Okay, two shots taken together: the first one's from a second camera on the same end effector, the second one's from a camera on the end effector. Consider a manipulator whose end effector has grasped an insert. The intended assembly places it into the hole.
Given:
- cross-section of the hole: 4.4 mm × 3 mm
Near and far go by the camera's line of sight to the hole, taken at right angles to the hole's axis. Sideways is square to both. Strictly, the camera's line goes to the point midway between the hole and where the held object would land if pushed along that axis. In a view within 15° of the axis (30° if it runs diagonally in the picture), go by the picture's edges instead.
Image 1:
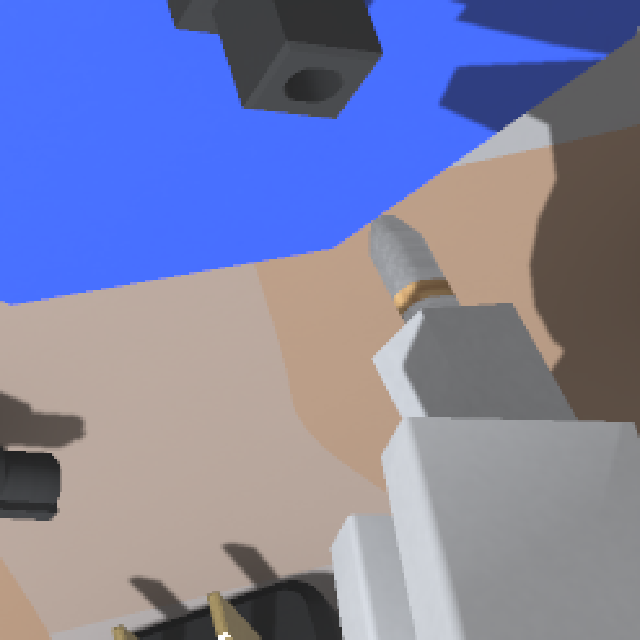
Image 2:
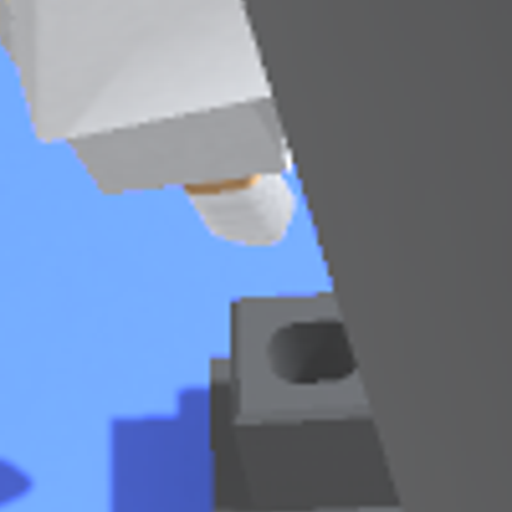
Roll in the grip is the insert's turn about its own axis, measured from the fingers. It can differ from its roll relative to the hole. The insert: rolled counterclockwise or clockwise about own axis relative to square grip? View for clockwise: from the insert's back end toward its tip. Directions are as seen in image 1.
clockwise
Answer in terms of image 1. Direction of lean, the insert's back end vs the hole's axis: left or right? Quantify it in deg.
right, 7 deg
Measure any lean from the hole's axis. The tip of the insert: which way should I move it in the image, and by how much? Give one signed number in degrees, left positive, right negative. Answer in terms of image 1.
-7°
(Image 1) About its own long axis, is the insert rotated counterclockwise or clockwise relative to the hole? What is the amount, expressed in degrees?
clockwise, 3 deg
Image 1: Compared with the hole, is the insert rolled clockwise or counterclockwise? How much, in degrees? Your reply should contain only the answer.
clockwise, 3 deg
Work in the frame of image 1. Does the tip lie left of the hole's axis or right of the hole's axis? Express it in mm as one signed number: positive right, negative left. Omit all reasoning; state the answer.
1.3
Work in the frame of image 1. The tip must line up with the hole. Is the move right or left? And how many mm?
left, 1.3 mm
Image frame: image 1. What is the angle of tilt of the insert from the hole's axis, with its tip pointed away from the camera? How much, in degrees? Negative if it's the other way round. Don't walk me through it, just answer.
-8
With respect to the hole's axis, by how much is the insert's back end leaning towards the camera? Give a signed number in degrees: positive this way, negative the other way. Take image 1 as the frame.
-8
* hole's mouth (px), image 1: (313,85)
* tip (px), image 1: (382,221)
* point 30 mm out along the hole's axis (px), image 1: (437,446)
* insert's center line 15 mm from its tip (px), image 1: (483,410)
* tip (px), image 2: (263,233)
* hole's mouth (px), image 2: (314,351)
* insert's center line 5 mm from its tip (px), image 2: (227,174)
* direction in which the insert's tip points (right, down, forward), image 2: [0.34, 0.57, 0.75]
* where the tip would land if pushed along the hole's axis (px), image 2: (293,371)
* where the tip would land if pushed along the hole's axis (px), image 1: (332,77)
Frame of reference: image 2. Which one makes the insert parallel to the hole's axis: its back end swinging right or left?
right
